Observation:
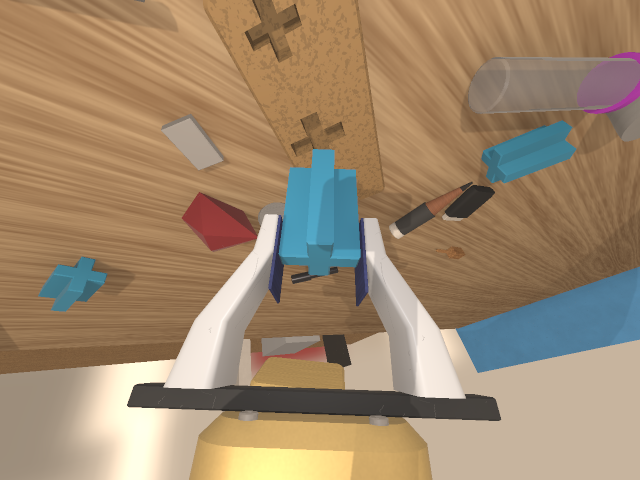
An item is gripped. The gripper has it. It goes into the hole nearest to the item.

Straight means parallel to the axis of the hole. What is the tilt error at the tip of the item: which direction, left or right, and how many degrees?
Right, 14°
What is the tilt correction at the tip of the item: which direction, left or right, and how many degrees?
Left, 14°
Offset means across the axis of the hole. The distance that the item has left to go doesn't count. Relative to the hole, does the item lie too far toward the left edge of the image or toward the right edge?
It lies too far toward the left edge.
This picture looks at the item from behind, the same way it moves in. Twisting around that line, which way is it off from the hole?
Clockwise.
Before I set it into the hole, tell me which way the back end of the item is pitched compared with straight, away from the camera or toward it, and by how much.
Away from the camera by 2°
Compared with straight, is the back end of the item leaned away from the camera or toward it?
Away from the camera
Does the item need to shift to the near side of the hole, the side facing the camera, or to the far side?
far
